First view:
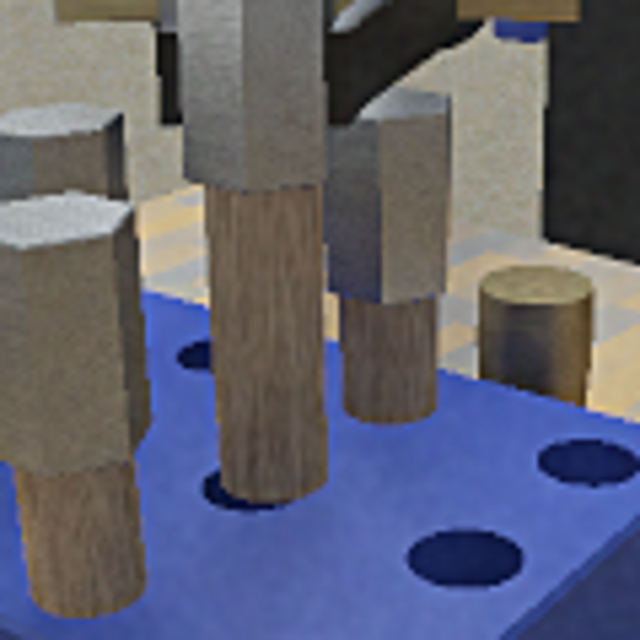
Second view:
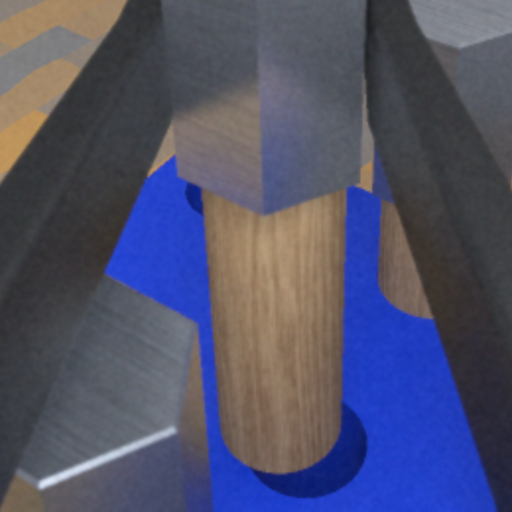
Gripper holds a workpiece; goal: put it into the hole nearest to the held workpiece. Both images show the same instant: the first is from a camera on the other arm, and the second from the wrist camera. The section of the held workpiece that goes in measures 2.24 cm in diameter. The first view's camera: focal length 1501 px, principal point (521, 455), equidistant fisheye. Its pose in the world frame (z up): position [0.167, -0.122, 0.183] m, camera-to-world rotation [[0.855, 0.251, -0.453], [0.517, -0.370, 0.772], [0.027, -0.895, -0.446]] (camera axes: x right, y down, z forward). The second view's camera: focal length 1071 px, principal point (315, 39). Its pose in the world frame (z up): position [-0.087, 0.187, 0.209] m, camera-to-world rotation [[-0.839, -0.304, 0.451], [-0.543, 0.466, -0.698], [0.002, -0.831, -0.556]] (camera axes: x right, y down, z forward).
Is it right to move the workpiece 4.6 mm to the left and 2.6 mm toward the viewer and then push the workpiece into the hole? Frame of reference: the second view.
Not yet. That move goes the wrong way. Shift the workpiece 4.6 mm to the right and 2.6 mm toward the viewer. Then guide it straight in.
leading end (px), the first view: (274, 476)
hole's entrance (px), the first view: (254, 485)
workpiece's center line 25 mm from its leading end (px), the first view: (268, 363)
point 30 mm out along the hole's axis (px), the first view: (246, 350)
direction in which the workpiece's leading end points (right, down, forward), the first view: [-0.03, 0.89, 0.45]
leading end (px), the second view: (280, 419)
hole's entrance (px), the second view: (305, 442)
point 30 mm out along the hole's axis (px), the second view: (305, 331)
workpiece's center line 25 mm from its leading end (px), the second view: (278, 326)
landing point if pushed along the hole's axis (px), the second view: (281, 430)
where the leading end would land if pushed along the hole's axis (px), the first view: (275, 491)
